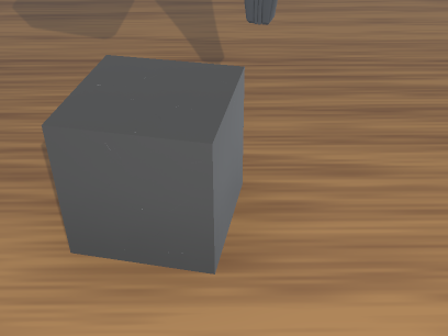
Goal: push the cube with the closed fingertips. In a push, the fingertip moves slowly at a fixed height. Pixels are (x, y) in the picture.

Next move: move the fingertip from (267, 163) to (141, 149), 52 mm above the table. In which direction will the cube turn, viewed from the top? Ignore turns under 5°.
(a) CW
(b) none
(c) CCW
a
